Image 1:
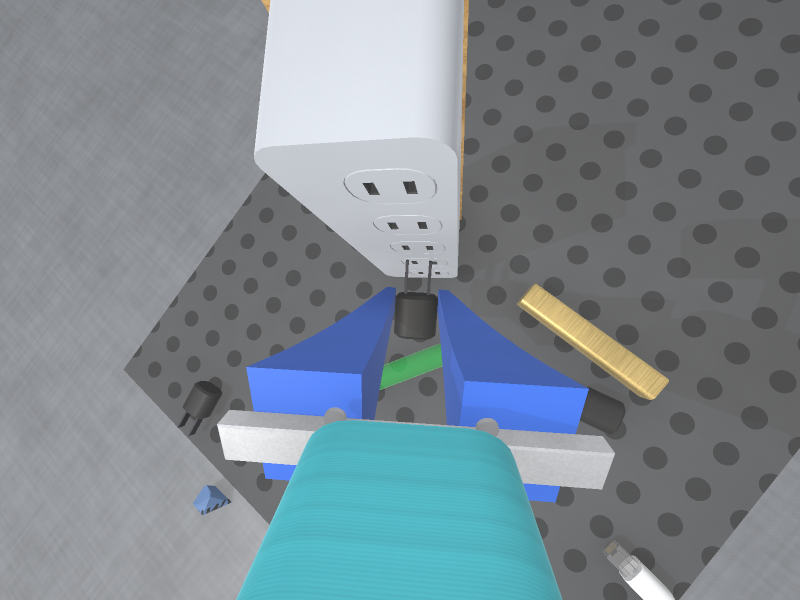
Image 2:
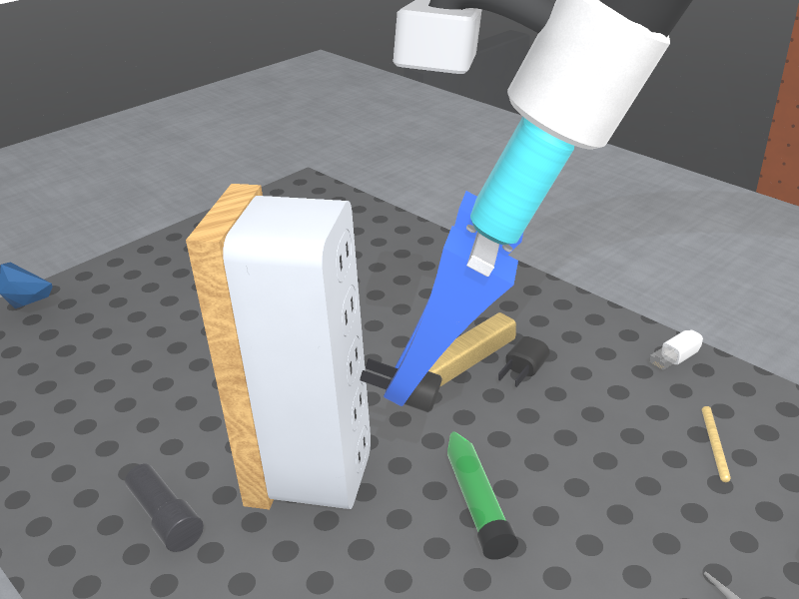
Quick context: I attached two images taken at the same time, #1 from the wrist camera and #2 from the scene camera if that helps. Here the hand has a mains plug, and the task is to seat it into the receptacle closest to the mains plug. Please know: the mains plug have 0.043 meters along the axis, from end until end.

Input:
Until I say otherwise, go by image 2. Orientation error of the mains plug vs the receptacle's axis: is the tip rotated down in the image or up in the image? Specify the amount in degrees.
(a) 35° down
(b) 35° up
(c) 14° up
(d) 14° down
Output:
c

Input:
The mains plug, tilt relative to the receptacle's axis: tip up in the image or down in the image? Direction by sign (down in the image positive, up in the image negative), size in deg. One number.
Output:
-14

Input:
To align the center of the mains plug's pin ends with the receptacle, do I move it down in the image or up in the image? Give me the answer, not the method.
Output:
up

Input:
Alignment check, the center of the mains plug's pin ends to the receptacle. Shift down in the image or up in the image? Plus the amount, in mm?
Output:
up, 4.1 mm

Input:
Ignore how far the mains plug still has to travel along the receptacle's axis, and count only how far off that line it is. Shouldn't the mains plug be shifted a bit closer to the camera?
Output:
Yes

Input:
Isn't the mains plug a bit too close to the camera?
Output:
No

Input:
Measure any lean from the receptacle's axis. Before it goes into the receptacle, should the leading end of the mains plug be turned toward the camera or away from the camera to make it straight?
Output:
away

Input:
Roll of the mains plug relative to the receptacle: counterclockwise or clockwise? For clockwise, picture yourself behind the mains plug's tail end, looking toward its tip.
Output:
clockwise

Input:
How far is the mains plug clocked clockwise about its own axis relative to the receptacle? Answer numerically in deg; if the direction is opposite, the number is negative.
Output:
8

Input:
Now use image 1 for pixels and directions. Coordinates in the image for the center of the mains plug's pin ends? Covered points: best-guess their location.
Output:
(419, 260)

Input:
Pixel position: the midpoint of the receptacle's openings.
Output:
(417, 247)

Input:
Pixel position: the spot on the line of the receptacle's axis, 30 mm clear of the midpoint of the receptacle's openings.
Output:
(414, 303)

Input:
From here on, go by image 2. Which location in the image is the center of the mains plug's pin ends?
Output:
(363, 369)

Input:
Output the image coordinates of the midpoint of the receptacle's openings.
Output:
(353, 360)

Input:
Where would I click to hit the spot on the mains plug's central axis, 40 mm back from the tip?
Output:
(431, 393)

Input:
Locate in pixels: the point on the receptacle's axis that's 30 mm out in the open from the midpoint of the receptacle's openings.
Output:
(406, 365)

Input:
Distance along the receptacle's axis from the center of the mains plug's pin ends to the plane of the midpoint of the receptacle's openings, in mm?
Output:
5.4 mm

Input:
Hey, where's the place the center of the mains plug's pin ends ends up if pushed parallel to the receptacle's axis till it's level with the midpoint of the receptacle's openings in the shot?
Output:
(354, 368)

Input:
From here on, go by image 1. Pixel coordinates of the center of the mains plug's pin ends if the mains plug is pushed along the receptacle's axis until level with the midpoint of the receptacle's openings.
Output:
(419, 250)
